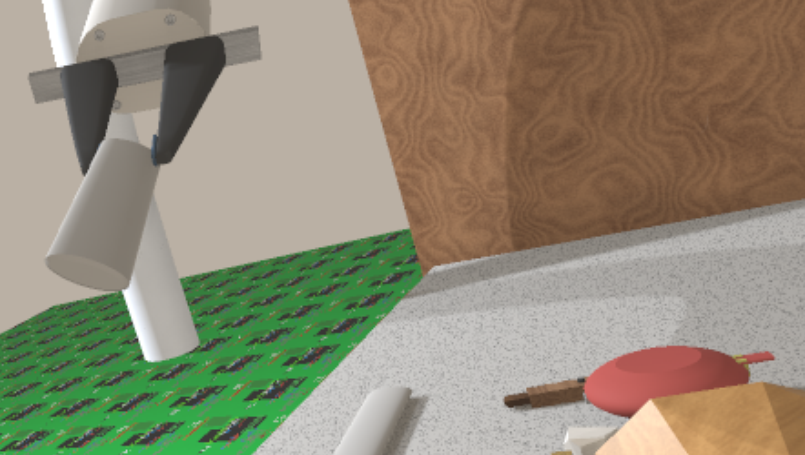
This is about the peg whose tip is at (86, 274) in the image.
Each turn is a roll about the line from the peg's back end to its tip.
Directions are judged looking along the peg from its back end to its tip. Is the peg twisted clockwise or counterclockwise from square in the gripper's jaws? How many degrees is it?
28 deg counterclockwise
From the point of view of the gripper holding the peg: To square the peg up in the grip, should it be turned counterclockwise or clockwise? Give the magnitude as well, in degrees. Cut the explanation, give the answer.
28 deg clockwise
